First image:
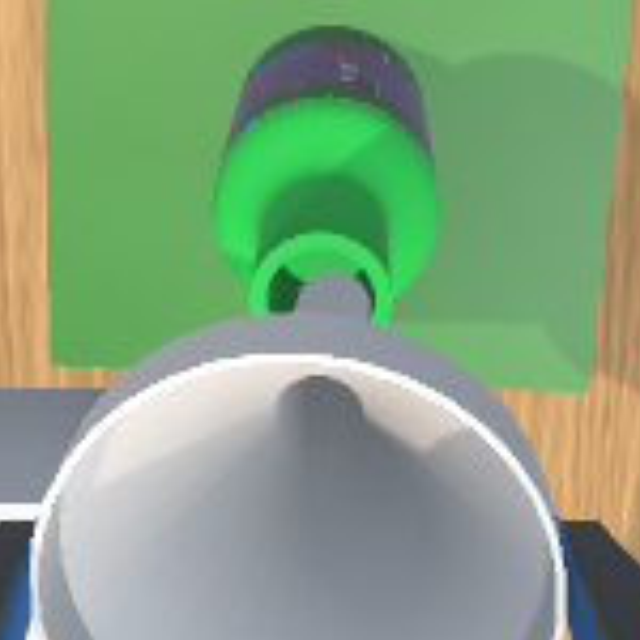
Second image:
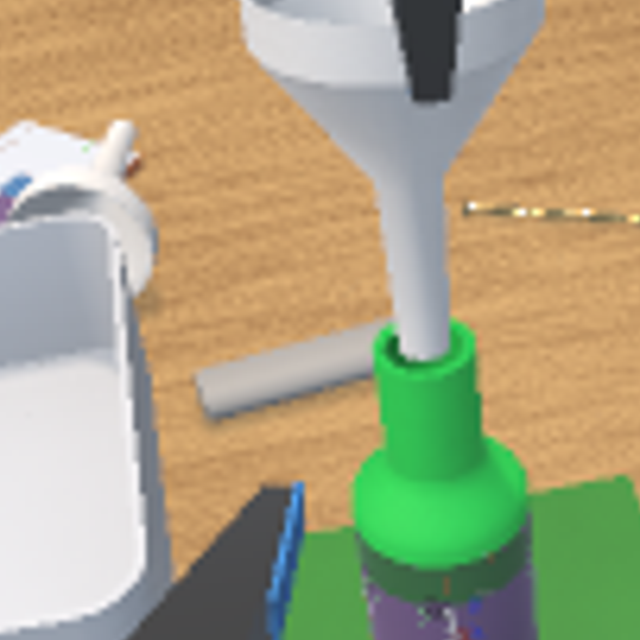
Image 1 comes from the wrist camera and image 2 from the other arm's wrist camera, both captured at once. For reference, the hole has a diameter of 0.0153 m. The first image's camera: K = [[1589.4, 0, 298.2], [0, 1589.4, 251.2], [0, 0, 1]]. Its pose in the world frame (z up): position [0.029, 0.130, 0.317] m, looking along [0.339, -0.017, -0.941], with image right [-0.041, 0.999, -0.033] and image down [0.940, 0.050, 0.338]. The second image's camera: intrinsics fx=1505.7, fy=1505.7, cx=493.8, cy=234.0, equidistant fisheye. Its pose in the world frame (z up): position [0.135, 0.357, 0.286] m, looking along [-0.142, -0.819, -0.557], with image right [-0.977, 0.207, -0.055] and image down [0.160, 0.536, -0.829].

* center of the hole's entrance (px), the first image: (320, 300)
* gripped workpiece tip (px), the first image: (333, 304)
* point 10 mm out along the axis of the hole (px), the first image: (319, 327)
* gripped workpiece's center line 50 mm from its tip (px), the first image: (312, 468)
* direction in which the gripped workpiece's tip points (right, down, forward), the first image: [0.07, -0.33, 0.94]
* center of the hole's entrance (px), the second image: (423, 345)
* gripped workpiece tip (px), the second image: (425, 344)
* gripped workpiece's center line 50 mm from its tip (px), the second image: (402, 110)
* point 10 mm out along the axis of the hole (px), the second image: (419, 303)
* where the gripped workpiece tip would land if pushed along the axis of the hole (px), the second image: (426, 351)
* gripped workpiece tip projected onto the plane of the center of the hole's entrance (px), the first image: (333, 300)
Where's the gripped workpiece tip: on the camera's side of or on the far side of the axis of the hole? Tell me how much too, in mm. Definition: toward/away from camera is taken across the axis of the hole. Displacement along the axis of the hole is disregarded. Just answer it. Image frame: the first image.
0 mm
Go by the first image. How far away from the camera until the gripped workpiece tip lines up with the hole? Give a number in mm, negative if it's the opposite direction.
0
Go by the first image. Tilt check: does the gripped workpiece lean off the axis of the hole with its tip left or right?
right
